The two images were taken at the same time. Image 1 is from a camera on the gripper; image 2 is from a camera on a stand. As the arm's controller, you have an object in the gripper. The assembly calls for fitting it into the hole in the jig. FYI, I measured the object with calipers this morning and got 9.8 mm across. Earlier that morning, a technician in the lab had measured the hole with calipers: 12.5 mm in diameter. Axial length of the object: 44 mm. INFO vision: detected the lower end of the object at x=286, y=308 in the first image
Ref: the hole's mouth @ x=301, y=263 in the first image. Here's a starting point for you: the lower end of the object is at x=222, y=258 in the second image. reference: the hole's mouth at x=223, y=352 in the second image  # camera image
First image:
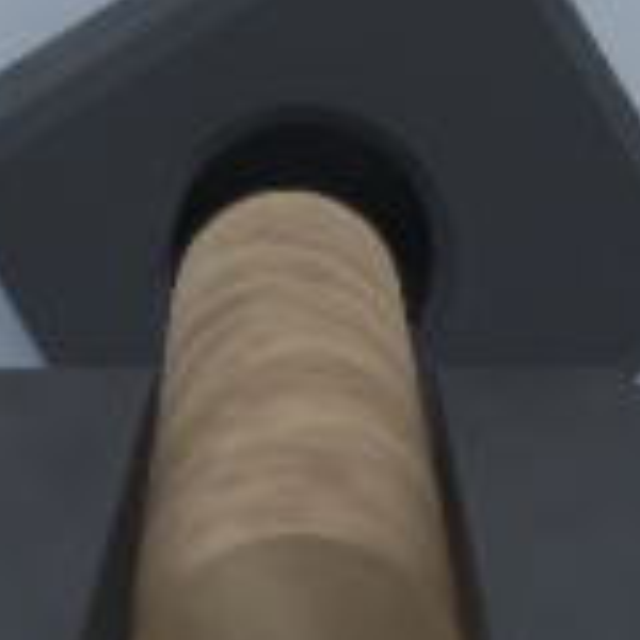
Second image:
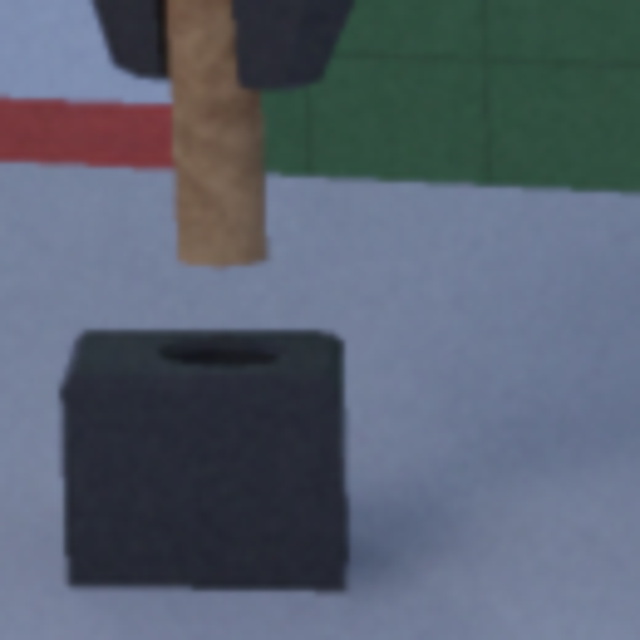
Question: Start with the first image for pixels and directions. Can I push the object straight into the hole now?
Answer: Yes. It's lined up and straight, so guide it straight in.
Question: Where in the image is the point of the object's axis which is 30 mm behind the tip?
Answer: x=293, y=545
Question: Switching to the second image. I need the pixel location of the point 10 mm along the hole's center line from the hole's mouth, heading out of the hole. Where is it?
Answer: x=221, y=262
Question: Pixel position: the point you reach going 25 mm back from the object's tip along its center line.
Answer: x=213, y=33
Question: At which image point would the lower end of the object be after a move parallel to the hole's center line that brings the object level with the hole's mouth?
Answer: x=225, y=353
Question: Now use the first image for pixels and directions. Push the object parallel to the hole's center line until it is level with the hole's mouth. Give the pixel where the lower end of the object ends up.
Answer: x=288, y=250
